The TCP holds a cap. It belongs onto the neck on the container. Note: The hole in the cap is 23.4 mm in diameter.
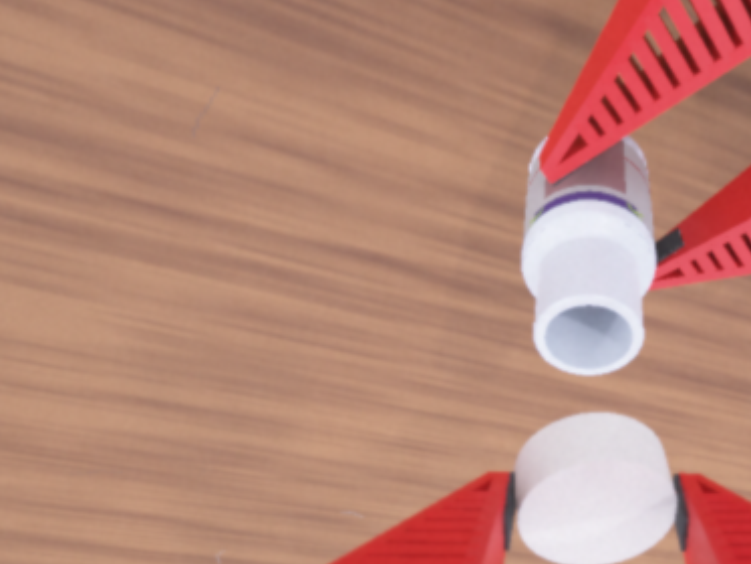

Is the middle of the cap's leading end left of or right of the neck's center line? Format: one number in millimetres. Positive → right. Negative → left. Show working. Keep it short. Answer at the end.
Leading end at (589, 468), neck at (588, 338)
Gap along the axis ≈ 28.4 mm
Pushed straight on, it lands at (589, 356)
Its miss has a component of 0.9 px right
Scale that way ≈ 4.93 px/mm
Offset = 0.9 / 4.93 = 0.2 mm
So: 0.2
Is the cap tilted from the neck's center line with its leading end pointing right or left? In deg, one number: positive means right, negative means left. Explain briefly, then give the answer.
Leading end at (589, 468)
10 mm back along its center line: (597, 509)
If it were straight, that would be at (589, 515)
The difference has a component of 7.2 px right
At about 5.74 px/mm, that's 7.2 / 5.74 = 1.3 mm
Its back end leans asin(1.3 / 10) = 7° that way, so its leading end points left
So: -7
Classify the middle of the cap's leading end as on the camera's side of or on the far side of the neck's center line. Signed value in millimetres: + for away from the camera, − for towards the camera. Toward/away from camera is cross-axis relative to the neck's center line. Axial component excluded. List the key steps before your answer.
Leading end at (589, 468), neck at (588, 338)
Gap along the axis ≈ 28.4 mm
Pushed straight on, it lands at (589, 356)
Its miss has a component of 17.7 px away from the camera
Scale that way ≈ 3.53 px/mm
Offset = 17.7 / 3.53 = 5.0 mm
So: 5.0
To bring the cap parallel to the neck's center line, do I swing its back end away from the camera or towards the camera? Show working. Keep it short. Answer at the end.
Leading end at (589, 468)
10 mm back along its center line: (597, 509)
If it were straight, that would be at (589, 515)
The difference has a component of 4.5 px towards the camera
At about 3.07 px/mm, that's 4.5 / 3.07 = 1.5 mm
Its back end leans asin(1.5 / 10) = 9° that way, so its leading end points away from the camera
So: away
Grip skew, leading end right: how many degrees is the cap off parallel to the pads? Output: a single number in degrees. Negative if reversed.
-7
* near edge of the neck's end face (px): (588, 298)
